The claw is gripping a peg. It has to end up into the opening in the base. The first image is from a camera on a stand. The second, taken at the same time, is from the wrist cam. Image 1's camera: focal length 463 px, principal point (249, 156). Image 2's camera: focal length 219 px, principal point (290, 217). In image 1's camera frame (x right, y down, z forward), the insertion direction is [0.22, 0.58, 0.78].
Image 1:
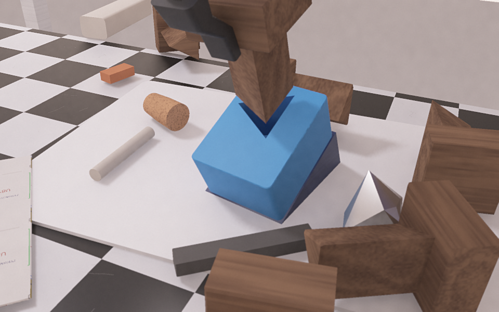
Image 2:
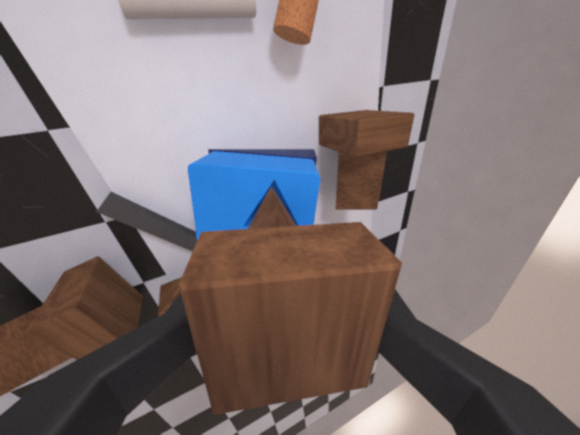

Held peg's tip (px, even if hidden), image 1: (265, 102)
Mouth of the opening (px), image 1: (266, 111)
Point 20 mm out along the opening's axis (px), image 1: (259, 90)
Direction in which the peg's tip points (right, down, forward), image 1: [0.16, 0.71, 0.68]
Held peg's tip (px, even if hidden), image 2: (272, 221)
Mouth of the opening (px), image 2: (272, 213)
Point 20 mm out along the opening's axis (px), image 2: (269, 229)
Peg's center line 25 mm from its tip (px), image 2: (276, 243)
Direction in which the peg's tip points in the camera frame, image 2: [-0.16, -0.42, 0.89]
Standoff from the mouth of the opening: 9 mm
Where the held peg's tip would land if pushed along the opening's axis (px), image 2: (273, 214)
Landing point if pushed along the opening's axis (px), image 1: (267, 111)

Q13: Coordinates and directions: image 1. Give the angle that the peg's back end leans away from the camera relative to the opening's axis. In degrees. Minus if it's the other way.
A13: +9

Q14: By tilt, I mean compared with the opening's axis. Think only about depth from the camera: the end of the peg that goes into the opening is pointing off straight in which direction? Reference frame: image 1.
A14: Toward the camera

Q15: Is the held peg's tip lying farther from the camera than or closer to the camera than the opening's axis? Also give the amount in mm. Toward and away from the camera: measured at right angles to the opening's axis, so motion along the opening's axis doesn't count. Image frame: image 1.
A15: 0 mm

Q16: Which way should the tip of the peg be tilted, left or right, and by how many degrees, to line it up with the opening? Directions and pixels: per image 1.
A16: Right, 5 degrees

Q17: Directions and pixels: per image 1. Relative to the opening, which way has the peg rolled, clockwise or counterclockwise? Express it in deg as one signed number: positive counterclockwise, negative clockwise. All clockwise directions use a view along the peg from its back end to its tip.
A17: +4

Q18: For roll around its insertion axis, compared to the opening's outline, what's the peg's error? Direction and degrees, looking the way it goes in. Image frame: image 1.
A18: Counterclockwise 4°

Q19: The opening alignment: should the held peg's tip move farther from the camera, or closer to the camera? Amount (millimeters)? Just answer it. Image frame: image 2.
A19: 1 mm closer
